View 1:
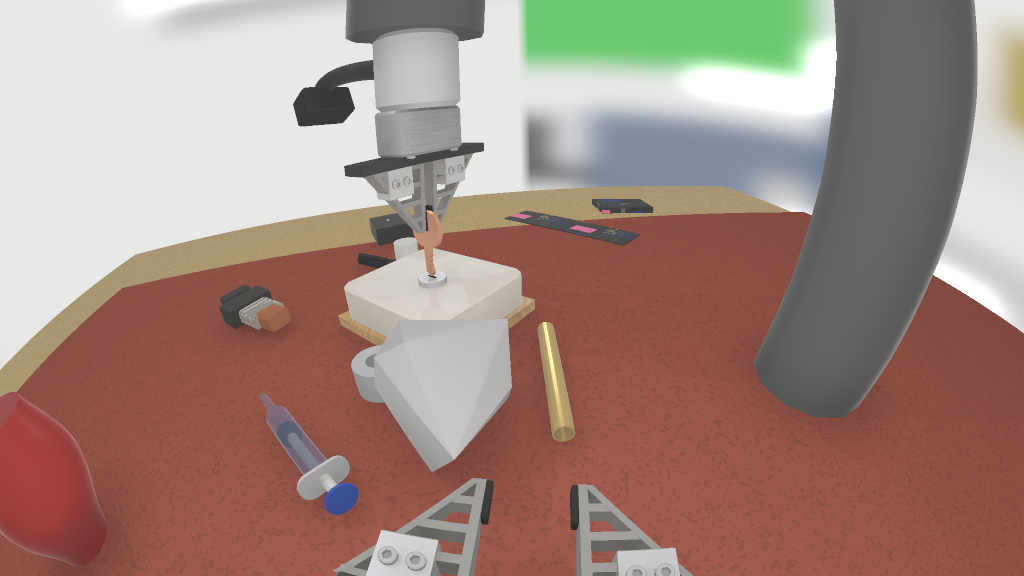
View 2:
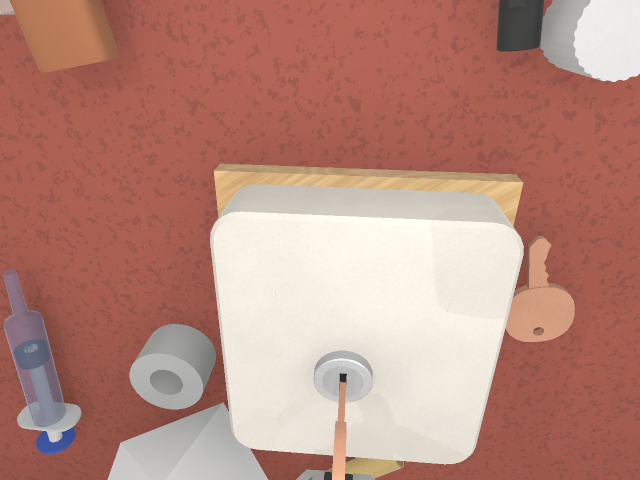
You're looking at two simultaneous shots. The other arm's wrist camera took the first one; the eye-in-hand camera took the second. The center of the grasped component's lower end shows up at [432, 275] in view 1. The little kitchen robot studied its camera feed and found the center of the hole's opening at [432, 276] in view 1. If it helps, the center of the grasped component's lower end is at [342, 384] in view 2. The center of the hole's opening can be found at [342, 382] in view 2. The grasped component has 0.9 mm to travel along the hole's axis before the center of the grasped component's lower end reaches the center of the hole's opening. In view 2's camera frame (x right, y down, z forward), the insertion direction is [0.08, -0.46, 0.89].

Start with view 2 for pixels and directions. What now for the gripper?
It's lined up and straight, so guide it straight in.
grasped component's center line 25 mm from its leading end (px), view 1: [427, 239]
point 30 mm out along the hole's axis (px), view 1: [427, 233]
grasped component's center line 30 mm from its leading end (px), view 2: [338, 469]
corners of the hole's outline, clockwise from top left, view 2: [339, 373], [346, 373], [345, 391], [338, 390]
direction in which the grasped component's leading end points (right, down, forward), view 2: [0.08, -0.46, 0.89]
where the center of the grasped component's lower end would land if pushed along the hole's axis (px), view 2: [342, 382]
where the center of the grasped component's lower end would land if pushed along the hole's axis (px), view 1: [432, 276]
